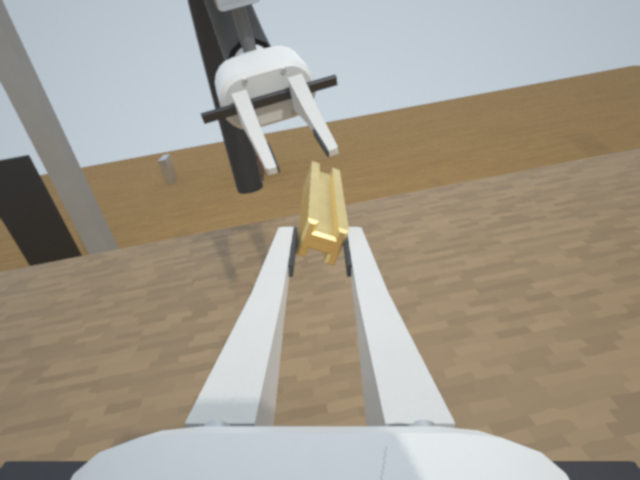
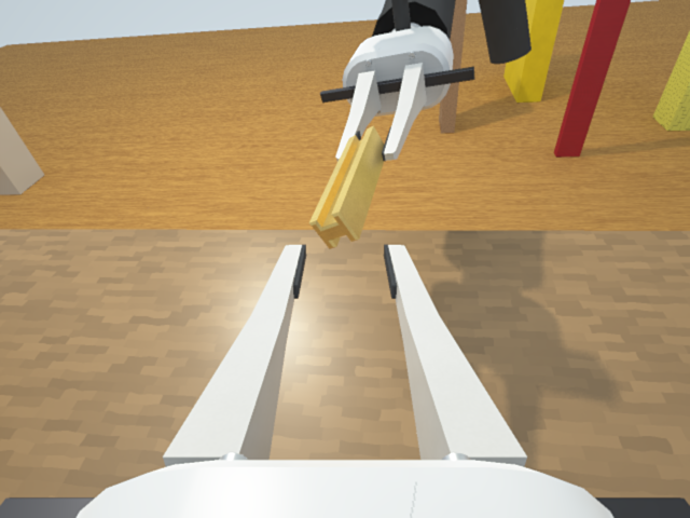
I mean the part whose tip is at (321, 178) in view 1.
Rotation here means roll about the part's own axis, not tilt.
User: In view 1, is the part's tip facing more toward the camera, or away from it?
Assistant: away
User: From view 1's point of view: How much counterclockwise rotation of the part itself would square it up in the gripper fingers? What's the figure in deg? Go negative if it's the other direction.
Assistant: 19
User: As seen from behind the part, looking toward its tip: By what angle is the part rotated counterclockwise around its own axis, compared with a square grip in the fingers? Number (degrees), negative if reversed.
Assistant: -19
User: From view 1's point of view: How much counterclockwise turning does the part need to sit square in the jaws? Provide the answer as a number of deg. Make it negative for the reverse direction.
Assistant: 19
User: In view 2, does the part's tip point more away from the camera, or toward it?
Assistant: toward
